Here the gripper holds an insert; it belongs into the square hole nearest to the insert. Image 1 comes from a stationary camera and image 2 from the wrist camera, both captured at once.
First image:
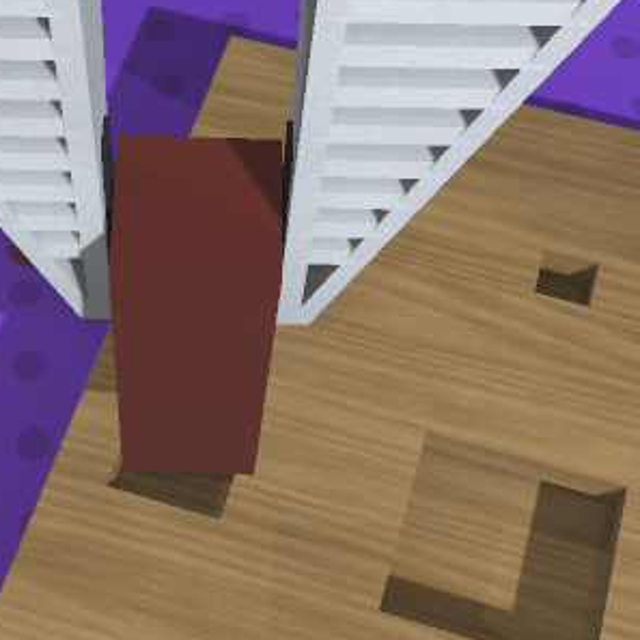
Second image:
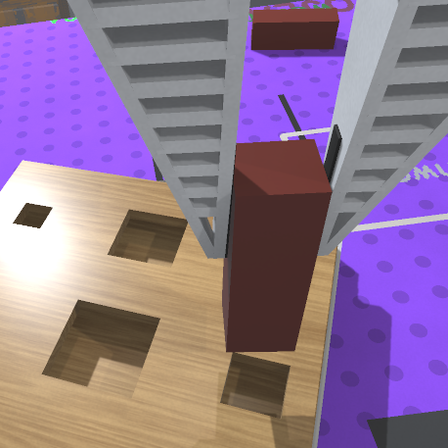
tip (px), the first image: (190, 412)
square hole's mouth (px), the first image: (181, 451)
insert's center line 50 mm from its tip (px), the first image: (196, 224)
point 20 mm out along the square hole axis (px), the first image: (180, 390)
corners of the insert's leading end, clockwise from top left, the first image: (129, 352), (255, 357), (254, 474), (122, 469)
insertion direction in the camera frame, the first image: [0.03, 0.52, 0.85]
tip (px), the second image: (256, 324)
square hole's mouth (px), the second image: (255, 383)
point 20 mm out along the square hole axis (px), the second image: (262, 351)
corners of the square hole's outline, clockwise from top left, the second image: (232, 352), (290, 365), (281, 419), (219, 402)
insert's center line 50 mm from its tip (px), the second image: (274, 181)
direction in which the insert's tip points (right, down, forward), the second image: [0.10, 0.67, 0.74]
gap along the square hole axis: 24.4 mm
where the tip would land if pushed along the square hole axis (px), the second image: (249, 366)
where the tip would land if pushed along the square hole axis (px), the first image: (189, 486)

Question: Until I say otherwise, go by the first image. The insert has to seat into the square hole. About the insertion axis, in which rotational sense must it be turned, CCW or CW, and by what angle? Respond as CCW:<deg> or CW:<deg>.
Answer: CW:16

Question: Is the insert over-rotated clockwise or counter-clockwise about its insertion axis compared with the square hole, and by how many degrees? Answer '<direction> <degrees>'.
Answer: counter-clockwise 16

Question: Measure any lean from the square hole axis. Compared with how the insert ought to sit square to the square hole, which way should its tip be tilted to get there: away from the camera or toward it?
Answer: Toward it

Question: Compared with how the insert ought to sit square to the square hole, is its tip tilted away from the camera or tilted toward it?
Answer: Away from the camera

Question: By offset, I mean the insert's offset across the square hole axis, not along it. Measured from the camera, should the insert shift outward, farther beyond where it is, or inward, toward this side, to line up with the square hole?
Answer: Outward

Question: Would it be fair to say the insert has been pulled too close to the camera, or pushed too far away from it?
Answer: pulled
